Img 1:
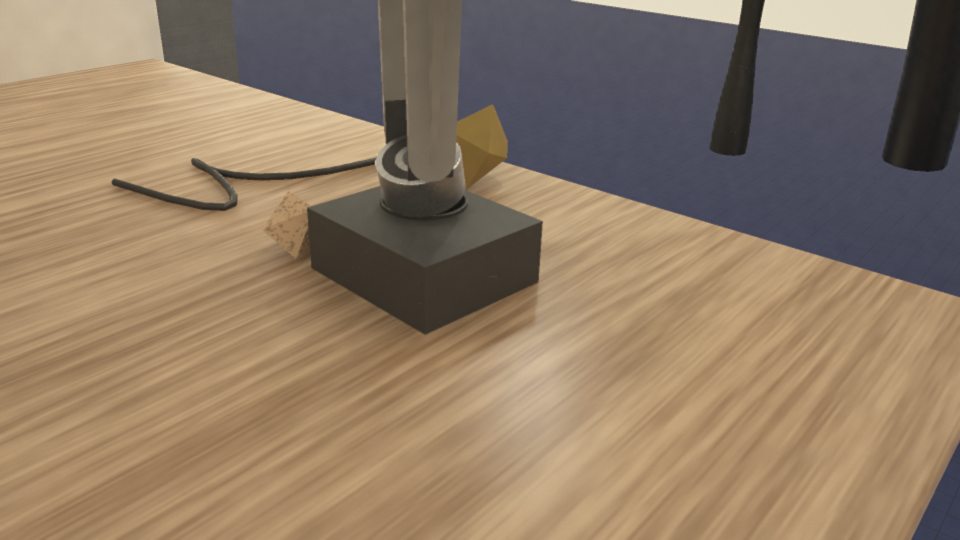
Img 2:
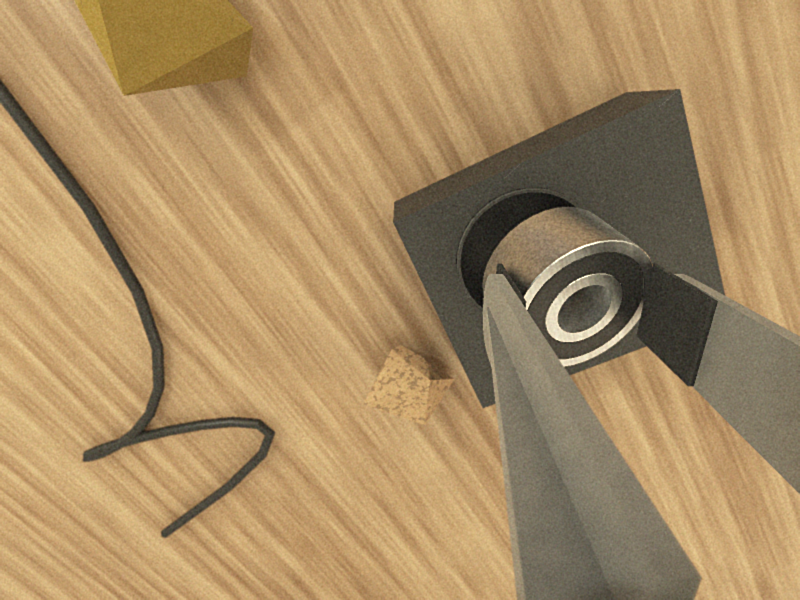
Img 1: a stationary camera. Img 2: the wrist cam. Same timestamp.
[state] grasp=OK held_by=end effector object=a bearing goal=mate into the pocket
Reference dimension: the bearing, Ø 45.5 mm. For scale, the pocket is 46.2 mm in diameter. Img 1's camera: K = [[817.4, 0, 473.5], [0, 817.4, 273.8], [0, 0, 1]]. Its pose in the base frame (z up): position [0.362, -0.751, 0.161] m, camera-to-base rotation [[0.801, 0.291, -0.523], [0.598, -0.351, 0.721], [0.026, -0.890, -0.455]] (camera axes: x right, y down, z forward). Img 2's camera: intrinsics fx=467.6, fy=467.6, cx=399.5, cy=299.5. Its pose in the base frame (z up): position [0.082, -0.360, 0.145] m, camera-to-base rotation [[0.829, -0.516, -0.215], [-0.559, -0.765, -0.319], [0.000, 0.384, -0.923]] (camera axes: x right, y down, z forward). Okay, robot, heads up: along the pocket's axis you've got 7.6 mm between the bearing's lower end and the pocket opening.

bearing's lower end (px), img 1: (424, 189)
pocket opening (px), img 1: (424, 199)
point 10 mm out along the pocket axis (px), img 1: (424, 182)
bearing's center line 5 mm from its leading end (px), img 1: (422, 182)
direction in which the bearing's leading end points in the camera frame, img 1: [0.10, 0.70, 0.70]
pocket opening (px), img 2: (527, 259)
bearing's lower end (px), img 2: (547, 271)
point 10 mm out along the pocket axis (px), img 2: (535, 269)
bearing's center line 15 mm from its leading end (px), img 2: (571, 296)
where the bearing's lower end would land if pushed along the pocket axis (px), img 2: (540, 263)
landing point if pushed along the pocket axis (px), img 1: (424, 202)
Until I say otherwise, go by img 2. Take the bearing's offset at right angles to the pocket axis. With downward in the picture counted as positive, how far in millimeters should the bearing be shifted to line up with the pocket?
-1 mm
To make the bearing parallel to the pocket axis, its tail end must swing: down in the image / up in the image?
up
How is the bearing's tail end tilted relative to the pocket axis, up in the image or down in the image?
down
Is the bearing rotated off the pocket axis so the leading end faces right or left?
left
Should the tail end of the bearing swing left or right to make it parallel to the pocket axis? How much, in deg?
14 degrees left
